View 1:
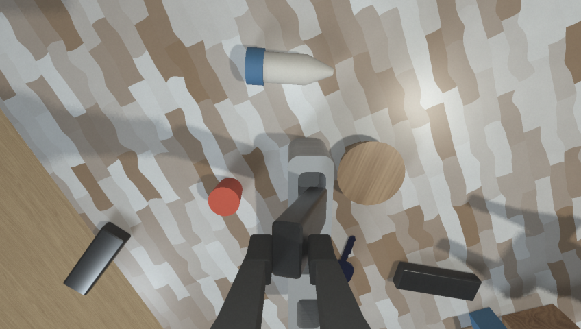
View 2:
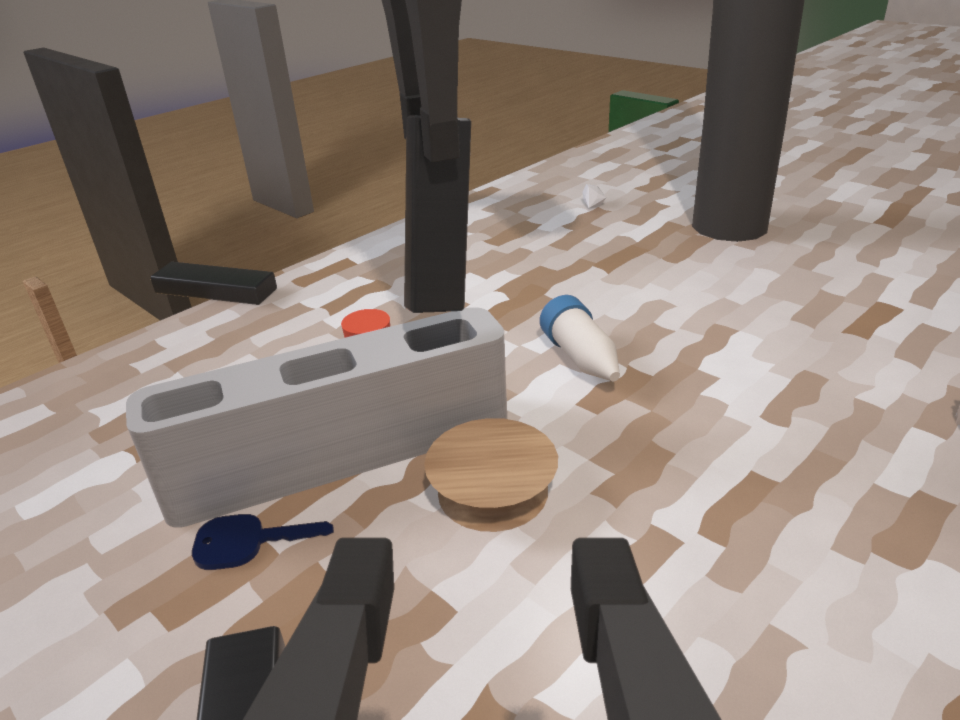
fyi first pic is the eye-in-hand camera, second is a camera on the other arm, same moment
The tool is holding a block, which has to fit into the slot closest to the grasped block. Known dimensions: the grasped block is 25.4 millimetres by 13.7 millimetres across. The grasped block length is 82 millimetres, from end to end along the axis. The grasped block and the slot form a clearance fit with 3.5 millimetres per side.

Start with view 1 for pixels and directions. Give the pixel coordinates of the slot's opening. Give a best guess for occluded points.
(311, 192)
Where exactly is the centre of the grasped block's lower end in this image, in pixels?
(316, 204)
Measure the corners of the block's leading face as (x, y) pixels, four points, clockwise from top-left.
(309, 187), (325, 189), (324, 221), (308, 220)
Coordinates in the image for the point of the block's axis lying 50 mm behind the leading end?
(301, 227)
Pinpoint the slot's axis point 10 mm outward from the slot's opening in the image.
(312, 198)
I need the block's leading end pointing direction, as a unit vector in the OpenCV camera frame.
[0.25, -0.11, 0.96]
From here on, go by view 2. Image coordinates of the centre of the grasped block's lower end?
(434, 309)
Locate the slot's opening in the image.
(440, 334)
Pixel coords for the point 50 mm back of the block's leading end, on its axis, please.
(437, 195)
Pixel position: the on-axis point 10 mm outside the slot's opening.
(438, 316)
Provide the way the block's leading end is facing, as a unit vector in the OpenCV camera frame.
[-0.04, 0.96, 0.27]
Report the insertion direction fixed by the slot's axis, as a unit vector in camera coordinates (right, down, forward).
[0.05, 0.83, 0.56]
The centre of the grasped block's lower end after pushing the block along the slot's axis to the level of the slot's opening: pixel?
(437, 338)
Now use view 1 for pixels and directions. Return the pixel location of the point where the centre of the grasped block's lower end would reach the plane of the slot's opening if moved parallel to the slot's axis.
(315, 195)
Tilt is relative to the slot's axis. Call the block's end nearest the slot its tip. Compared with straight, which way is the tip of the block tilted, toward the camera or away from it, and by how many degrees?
Away from the camera, 14°
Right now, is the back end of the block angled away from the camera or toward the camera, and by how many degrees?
Toward the camera, 14 degrees
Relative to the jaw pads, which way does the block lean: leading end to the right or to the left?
Right
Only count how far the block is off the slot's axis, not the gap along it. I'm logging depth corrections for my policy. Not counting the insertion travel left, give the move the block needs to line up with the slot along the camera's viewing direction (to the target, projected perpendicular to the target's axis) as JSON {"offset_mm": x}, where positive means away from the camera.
{"offset_mm": -3}
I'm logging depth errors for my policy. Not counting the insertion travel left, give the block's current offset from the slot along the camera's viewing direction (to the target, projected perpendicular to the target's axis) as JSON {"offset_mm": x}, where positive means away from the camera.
{"offset_mm": 3}
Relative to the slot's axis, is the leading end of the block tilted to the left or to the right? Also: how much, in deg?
Right, 12°
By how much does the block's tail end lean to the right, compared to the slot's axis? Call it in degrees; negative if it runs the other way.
-12
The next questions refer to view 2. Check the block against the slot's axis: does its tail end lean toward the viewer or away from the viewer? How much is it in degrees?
Away, 17°
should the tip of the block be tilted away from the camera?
yes
